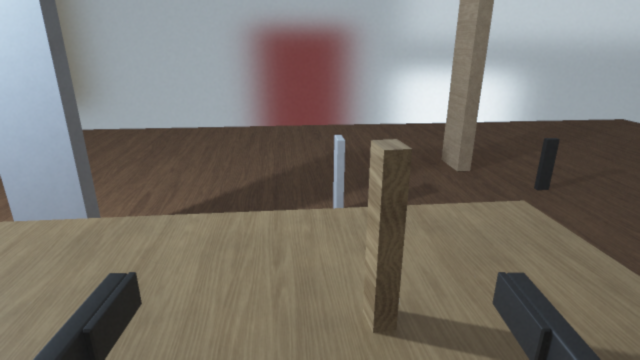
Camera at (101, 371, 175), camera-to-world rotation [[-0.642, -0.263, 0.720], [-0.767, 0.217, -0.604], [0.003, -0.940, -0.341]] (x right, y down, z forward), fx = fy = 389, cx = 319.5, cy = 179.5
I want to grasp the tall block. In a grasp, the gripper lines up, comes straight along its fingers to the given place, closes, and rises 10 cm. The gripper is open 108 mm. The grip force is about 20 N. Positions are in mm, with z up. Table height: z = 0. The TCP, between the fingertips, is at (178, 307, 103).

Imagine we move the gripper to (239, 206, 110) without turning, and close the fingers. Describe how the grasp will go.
It's held firmly, and lifts cleanly.

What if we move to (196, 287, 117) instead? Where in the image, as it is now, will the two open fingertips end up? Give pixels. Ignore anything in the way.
(176, 209) and (478, 209)

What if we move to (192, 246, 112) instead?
(279, 198) and (538, 198)

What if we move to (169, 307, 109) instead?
(146, 285) and (526, 284)

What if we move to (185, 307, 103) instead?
(133, 277) and (473, 277)

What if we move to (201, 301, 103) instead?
(137, 250) and (439, 250)

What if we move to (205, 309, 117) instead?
(102, 218) and (419, 218)

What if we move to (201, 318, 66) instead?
(105, 356) and (402, 355)
